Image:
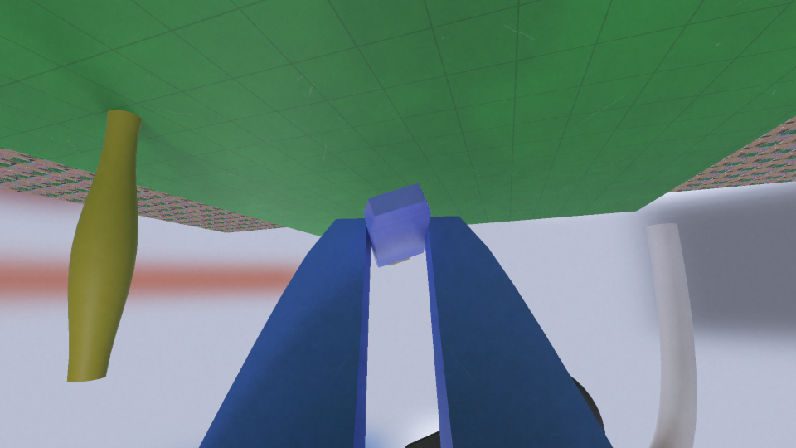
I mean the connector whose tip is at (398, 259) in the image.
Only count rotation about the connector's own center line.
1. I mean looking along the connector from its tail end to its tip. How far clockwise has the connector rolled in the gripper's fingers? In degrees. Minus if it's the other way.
-18
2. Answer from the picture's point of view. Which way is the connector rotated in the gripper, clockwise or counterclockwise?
Counterclockwise
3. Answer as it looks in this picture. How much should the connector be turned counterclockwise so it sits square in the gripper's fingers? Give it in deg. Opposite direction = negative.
-18
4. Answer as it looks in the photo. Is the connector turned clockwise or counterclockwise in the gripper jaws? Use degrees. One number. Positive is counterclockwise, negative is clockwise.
18
